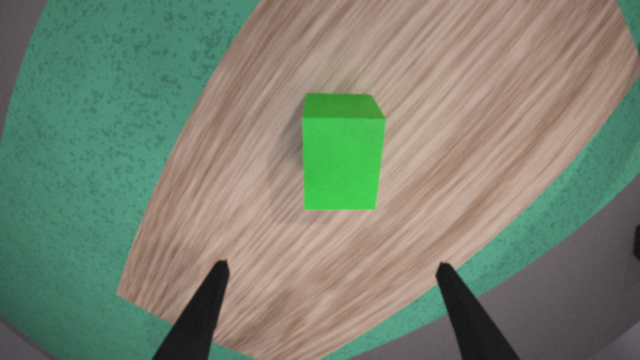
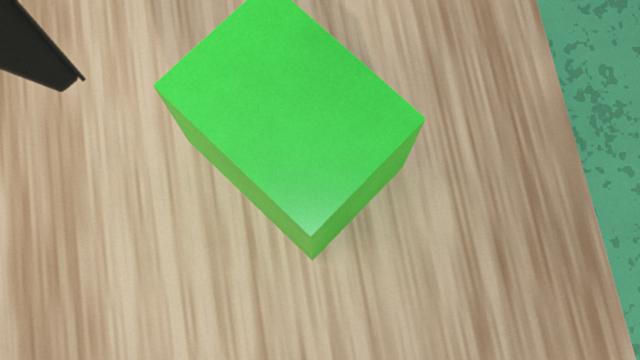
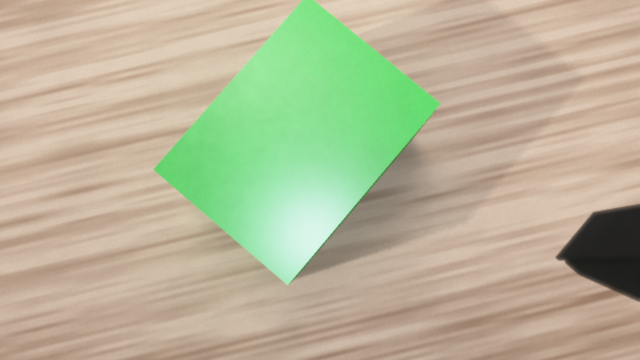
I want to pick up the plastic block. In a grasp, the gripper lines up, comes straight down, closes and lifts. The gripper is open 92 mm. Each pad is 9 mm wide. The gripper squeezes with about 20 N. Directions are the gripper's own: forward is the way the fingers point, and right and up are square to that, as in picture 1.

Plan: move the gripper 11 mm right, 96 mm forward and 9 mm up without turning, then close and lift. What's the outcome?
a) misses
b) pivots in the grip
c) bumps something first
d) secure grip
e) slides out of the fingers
d
